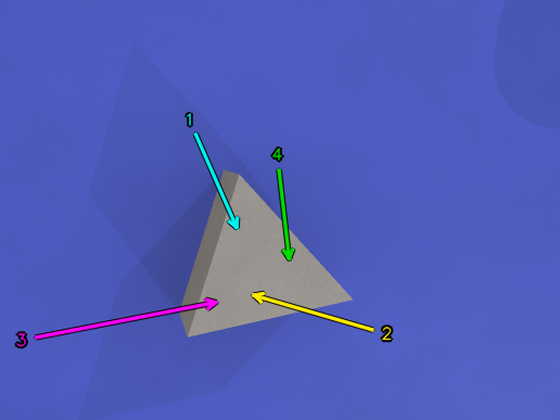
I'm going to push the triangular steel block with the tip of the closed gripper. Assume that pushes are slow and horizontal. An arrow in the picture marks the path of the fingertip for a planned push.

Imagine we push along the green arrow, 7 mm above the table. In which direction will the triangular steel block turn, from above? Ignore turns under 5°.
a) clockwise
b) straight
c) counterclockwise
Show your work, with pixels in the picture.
The push goes from (279, 170) to (289, 258).
In the picture, it goes mostly down.
The center of mass is at (250, 262). Projected to the push's height, it's at (246, 258).
The push's line passes right of the center of mass.
Pushing down, right of the center of mass, turns it clockwise.
Answer: a
